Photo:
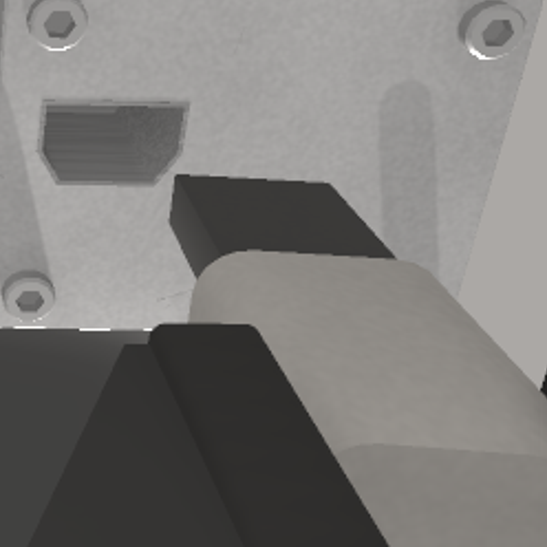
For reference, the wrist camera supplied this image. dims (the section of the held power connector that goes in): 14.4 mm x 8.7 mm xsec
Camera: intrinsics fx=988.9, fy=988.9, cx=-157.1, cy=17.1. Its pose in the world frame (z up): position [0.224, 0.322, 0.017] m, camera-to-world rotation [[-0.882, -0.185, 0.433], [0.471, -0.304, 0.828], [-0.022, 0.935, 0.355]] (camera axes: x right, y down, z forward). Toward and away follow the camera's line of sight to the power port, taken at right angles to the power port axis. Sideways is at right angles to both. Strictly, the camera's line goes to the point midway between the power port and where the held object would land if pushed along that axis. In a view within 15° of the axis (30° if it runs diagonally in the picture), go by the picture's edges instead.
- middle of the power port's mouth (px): x=110, y=143
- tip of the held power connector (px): x=244, y=218
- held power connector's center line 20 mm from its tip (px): x=323, y=339
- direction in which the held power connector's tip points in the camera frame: [0.08, -0.27, 0.96]
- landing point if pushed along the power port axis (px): x=193, y=145
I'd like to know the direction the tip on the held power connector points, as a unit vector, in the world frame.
[0.39, 0.92, 0.08]
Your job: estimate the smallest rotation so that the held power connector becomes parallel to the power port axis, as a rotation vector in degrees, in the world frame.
[-4, 2, -5]
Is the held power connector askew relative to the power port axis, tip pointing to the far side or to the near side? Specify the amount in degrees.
6.7° to the far side
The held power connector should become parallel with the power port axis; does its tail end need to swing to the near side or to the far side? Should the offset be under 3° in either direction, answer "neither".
far side
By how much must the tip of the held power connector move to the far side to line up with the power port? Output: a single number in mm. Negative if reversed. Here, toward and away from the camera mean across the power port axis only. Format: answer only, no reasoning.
-5.3
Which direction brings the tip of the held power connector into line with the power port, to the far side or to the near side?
near side
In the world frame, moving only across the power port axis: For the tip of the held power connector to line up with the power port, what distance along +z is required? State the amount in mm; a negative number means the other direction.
0.0
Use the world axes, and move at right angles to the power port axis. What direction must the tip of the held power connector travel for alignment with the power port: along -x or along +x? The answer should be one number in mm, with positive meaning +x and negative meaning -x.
8.2
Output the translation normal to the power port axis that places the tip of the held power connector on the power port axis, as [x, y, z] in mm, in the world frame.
[8.2, -4.4, 0.0]
